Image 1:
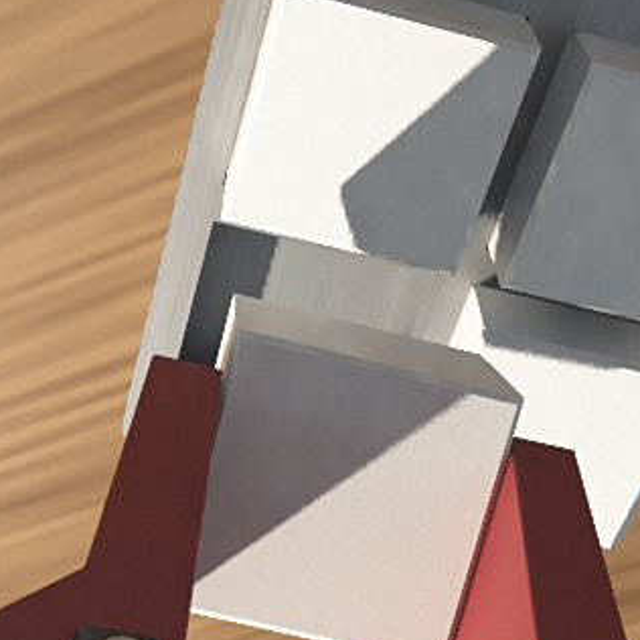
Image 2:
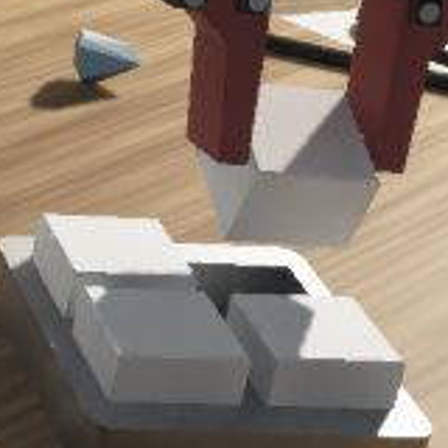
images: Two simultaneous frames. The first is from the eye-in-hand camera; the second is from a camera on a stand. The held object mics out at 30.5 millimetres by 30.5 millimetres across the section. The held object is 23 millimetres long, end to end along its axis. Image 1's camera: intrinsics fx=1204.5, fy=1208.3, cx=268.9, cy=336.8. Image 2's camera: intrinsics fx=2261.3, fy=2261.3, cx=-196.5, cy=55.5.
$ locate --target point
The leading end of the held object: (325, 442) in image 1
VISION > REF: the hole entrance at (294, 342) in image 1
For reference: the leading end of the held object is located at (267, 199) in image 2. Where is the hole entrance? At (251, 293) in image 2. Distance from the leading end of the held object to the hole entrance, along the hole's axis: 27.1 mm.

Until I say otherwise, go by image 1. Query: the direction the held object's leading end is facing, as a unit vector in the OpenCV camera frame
[-0.04, -0.19, 0.98]
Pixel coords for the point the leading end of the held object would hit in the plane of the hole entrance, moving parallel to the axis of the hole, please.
(321, 328)
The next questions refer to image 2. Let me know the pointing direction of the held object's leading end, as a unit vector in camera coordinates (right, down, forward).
[-0.21, 0.73, 0.65]
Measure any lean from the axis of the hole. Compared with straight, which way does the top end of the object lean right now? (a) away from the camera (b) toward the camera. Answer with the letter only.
b
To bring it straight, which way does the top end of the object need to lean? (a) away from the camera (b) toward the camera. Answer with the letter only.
a
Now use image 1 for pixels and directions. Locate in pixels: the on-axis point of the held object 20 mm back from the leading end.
(340, 495)
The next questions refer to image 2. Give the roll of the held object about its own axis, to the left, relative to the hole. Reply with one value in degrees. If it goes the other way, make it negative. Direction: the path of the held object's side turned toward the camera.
0
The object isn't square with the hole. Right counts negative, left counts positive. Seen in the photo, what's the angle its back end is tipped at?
-10°
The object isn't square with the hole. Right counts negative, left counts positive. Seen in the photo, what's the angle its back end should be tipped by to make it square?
10°
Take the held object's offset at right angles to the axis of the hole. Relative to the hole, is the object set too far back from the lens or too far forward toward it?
Too far forward toward the lens, 4.2 mm.
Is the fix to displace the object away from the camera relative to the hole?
Yes
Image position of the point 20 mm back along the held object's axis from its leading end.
(297, 140)
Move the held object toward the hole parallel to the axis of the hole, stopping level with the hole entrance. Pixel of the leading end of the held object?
(244, 299)
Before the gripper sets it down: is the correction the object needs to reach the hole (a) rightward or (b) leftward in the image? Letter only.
a
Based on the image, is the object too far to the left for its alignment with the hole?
Yes
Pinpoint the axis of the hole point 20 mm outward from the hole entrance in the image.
(268, 220)
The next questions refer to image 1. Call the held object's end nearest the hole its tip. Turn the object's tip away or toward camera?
toward
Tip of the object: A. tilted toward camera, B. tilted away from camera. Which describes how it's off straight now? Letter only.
B
